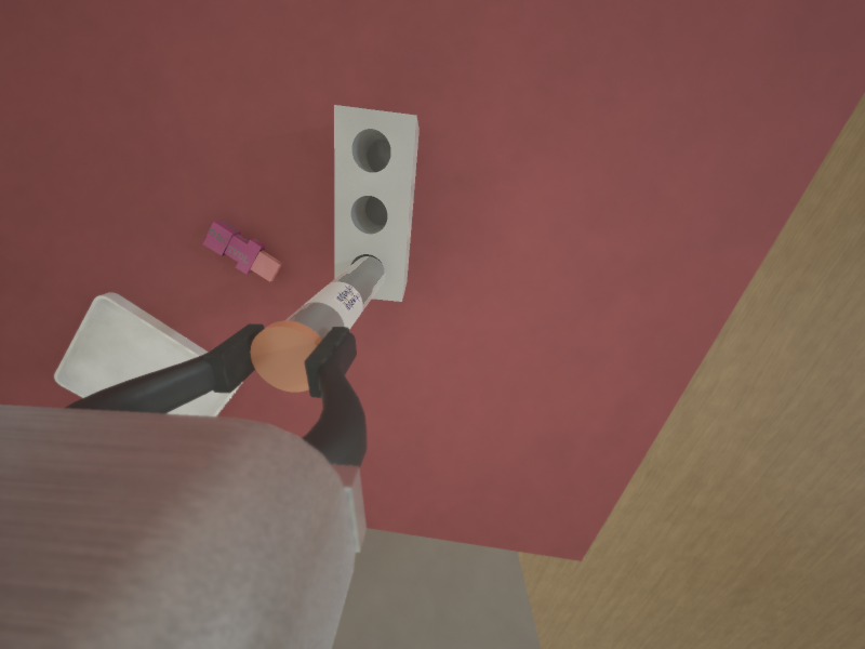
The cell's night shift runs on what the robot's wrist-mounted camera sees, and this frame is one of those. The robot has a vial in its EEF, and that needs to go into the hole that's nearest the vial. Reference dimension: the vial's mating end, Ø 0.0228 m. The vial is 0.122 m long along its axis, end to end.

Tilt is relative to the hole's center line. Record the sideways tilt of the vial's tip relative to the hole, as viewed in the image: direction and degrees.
Right, 5.1°
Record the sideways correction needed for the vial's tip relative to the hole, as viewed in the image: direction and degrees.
Left, 5.1°
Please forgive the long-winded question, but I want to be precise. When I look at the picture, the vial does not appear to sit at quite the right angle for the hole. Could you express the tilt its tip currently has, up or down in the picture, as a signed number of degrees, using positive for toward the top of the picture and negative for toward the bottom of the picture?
+1.8°
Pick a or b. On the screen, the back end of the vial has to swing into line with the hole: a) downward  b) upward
b
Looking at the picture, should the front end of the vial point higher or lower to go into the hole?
lower
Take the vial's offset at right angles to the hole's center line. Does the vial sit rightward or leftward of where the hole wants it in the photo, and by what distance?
Rightward, 1.7 mm
